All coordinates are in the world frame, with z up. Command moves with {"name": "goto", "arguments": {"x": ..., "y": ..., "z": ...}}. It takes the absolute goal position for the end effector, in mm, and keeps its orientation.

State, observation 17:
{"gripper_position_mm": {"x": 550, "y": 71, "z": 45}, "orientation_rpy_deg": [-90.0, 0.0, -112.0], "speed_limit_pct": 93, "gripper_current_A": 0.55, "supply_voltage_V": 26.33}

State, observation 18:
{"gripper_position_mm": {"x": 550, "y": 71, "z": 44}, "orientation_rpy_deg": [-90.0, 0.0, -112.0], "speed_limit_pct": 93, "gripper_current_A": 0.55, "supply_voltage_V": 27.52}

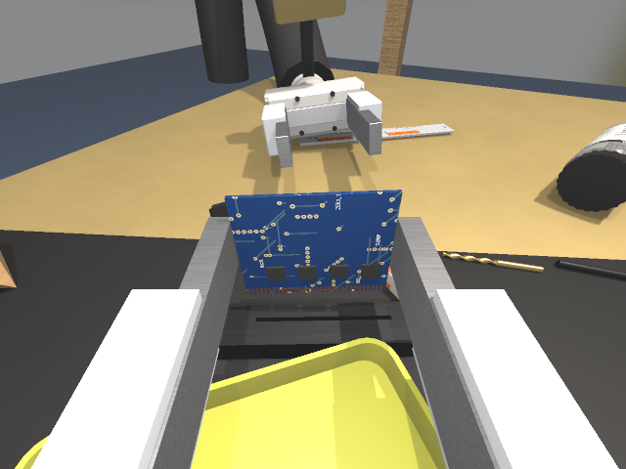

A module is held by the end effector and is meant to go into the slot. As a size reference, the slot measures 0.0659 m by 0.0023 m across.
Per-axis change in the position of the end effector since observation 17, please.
{"x": 0, "y": 0, "z": -1}

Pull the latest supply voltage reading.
27.52 V

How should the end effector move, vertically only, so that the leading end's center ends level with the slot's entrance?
{"name": "goto", "arguments": {"x": 550, "y": 71, "z": 32}}
